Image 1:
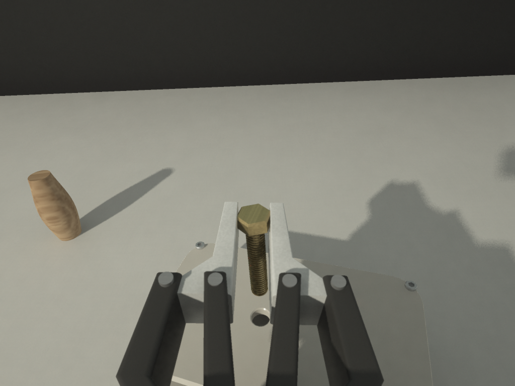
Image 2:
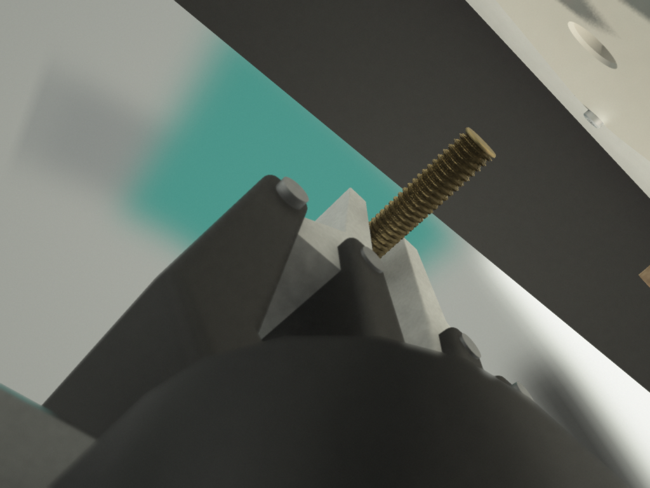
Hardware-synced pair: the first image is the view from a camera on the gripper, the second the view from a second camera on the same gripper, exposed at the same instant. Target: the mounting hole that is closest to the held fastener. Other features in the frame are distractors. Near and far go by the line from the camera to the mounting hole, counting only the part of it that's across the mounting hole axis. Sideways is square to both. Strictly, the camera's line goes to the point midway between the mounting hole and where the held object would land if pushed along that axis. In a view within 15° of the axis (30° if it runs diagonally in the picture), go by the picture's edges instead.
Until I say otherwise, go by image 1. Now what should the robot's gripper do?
Shift the held fastener 1 mm left. Then push it straight in.
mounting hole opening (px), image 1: (260,316)
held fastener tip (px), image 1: (259,289)
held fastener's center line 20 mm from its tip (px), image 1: (257,260)
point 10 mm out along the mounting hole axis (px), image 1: (259,305)
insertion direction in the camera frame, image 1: [0.05, 0.81, 0.59]
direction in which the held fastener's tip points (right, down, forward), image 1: [0.05, 0.81, 0.59]
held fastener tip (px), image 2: (482,141)
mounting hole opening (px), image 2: (592,45)
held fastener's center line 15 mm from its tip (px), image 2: (422,195)
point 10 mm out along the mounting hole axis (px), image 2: (537,95)
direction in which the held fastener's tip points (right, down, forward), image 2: [0.62, -0.62, -0.48]
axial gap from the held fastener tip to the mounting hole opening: 21 mm
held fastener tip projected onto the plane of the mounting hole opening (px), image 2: (588,42)
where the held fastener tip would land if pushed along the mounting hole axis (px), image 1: (261,316)
